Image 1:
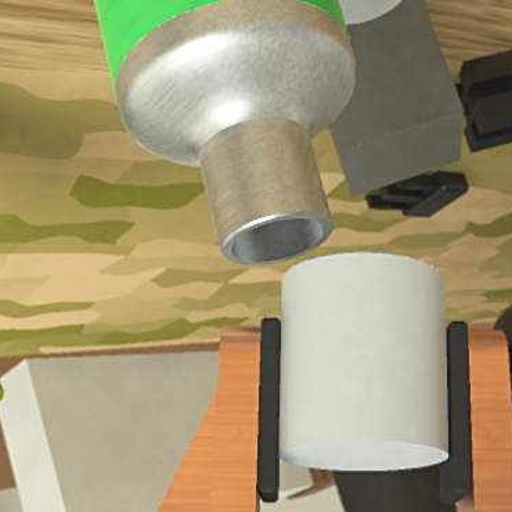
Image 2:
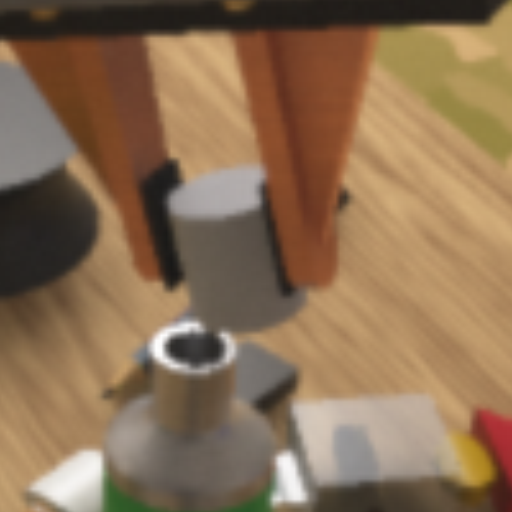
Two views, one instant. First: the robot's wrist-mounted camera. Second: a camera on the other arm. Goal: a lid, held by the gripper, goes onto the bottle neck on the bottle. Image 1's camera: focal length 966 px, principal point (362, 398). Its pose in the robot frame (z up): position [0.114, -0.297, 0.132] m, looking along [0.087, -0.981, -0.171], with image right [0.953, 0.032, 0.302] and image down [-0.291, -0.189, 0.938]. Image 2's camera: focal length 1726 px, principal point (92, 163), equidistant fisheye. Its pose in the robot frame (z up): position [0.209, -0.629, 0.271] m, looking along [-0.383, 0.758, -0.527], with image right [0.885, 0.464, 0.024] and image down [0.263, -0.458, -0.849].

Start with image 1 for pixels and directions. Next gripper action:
Tilt the lid's tail end 15 degrees right, pivoting on its leading end. Move the lid 9 mm left and 3 mm to the far side. Then push it straight on.
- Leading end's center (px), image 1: (363, 281)
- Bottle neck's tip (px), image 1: (278, 241)
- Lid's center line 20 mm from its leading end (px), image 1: (363, 444)
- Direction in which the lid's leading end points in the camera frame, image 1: [0.00, -0.97, 0.23]
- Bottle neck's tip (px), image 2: (194, 347)
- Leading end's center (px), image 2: (250, 307)
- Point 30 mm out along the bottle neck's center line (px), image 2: (200, 194)
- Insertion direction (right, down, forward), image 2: [0.00, 0.88, 0.47]
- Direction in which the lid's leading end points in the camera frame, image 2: [0.22, 0.91, 0.35]
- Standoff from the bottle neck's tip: 9 mm
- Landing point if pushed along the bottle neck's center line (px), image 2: (248, 351)
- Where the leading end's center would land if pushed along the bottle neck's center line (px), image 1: (344, 214)
